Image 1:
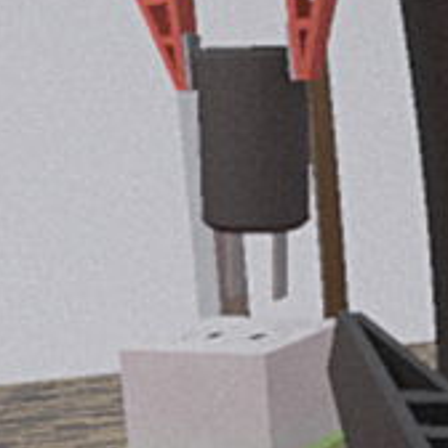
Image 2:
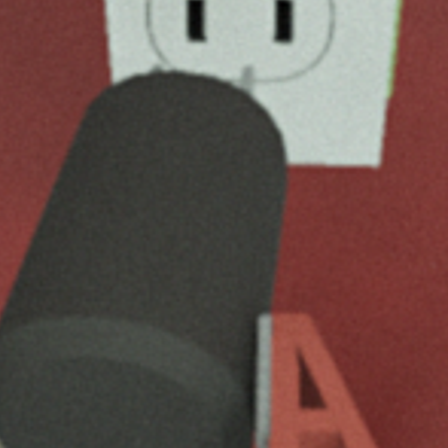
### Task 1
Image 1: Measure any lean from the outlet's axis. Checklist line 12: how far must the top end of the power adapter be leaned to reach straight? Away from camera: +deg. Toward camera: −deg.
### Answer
3°

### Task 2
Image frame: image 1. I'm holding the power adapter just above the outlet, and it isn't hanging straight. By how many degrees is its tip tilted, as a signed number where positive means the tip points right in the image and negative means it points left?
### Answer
-4°

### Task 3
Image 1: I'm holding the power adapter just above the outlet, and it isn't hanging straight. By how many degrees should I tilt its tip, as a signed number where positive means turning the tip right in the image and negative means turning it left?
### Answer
4°

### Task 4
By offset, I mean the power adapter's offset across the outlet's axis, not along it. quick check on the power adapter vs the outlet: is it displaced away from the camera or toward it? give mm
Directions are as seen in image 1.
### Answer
away from the camera, 2.0 mm

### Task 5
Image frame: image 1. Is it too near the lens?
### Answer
No

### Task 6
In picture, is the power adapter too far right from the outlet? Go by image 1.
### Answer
Yes

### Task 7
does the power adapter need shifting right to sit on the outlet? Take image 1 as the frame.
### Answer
no

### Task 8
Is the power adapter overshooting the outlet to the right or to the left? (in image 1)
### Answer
right
